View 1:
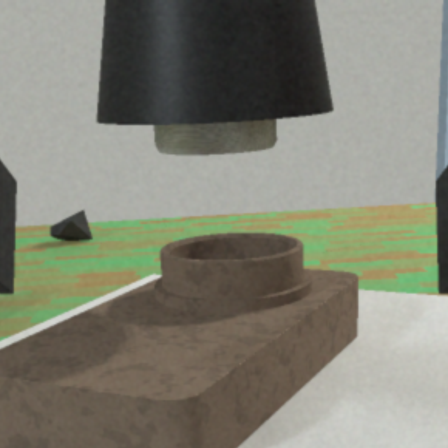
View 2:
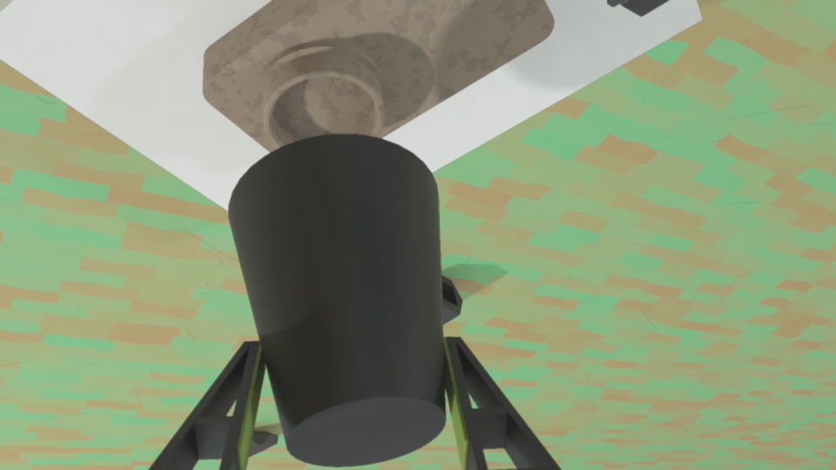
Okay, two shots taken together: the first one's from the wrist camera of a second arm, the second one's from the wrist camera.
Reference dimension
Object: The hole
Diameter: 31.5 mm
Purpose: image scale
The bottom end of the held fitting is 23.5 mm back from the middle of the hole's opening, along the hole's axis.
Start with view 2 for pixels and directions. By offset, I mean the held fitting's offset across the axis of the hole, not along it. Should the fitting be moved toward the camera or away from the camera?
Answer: toward the camera
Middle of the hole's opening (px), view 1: [231, 245]
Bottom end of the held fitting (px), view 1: [216, 148]
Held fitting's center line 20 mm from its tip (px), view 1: [212, 62]
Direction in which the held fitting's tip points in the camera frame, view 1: [0.05, 0.93, 0.36]
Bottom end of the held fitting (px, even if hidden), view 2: [333, 192]
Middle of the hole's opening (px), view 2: [325, 121]
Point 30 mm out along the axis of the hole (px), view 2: [335, 194]
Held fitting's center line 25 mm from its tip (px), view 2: [343, 261]
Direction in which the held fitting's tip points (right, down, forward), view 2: [-0.18, -0.76, 0.62]
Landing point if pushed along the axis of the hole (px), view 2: [325, 136]
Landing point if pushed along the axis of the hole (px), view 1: [221, 242]

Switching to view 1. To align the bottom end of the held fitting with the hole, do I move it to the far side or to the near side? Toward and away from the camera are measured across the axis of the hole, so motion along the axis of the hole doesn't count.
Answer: Near side

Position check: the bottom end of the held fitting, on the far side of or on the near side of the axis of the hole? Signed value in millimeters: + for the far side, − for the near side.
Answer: 5
